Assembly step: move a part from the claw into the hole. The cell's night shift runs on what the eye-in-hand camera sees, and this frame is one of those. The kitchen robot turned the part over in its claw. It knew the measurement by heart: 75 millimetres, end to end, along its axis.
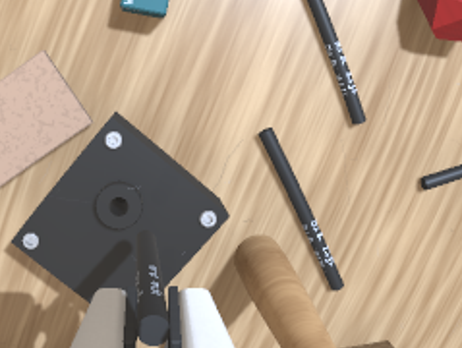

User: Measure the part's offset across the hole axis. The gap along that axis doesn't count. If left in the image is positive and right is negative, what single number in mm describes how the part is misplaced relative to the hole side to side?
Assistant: -9.6 mm
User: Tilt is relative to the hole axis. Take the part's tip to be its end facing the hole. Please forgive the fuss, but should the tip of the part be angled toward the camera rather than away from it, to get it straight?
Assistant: Yes
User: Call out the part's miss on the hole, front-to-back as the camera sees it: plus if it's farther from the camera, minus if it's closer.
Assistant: +5.0 mm
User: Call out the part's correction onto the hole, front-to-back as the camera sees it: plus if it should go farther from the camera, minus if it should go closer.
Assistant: -5.0 mm
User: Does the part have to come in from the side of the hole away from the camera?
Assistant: Yes
